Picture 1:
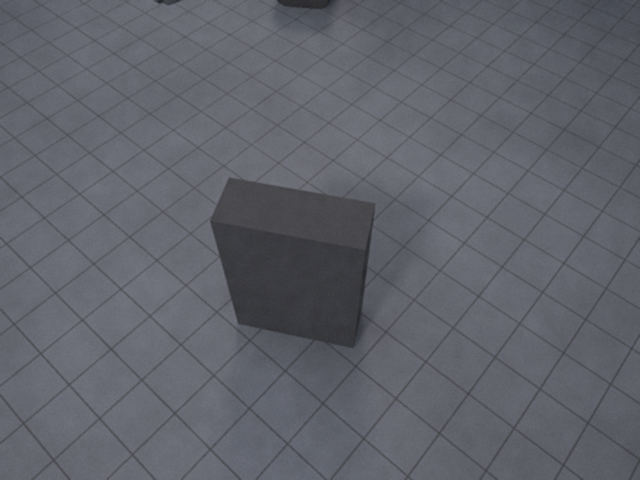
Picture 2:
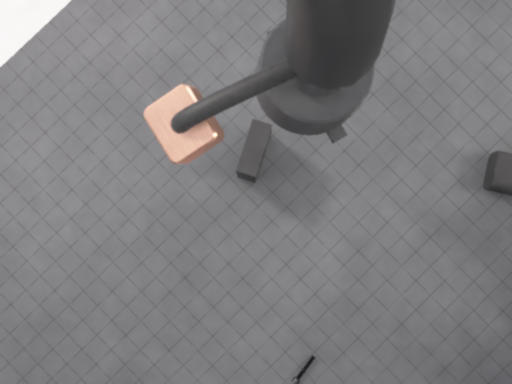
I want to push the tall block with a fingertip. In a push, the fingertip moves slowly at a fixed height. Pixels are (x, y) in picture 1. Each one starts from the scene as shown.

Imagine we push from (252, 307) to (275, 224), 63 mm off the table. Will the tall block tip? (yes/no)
yes

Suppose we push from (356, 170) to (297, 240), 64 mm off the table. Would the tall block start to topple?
Yes.
